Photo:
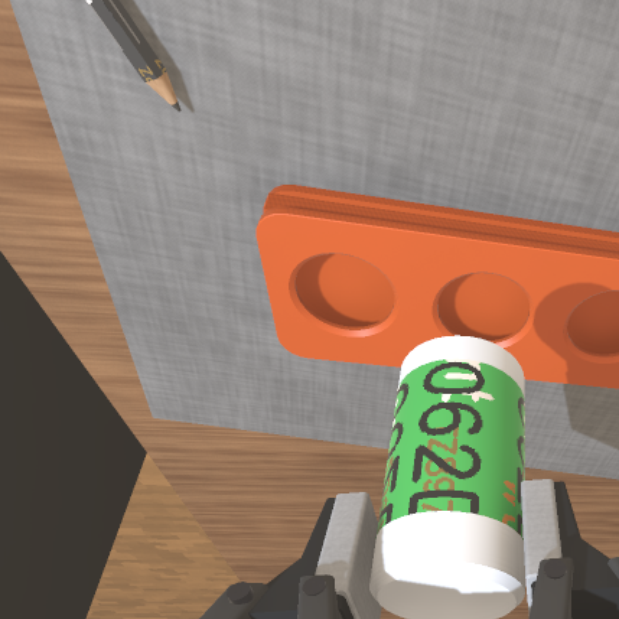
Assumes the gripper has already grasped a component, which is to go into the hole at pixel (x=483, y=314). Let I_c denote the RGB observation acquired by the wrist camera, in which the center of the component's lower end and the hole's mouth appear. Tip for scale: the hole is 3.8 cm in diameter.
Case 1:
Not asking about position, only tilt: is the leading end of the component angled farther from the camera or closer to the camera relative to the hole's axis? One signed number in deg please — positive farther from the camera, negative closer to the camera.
0

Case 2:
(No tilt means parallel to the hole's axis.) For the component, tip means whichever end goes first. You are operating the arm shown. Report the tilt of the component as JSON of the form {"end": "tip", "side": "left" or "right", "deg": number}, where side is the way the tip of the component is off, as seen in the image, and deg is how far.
{"end": "tip", "side": "right", "deg": 2}

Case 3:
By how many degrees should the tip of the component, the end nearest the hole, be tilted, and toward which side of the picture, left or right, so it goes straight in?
2° to the left

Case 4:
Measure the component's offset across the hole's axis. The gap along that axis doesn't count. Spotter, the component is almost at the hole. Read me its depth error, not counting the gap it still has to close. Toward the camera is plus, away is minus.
+40 mm

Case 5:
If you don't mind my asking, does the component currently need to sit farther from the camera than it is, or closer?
farther

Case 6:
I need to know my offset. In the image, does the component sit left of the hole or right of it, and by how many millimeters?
Left of it, 7 mm

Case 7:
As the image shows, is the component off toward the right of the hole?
No

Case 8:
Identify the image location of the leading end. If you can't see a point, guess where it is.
(463, 375)

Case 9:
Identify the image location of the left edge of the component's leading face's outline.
(408, 372)

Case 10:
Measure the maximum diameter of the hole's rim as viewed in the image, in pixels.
93

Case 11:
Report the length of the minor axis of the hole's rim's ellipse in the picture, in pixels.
71

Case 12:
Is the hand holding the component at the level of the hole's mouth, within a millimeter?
No

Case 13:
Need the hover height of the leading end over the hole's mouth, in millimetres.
70

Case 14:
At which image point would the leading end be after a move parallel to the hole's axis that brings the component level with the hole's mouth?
(467, 227)

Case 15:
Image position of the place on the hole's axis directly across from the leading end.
(483, 454)

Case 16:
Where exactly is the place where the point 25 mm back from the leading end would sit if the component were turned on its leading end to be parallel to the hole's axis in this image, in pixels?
(461, 445)
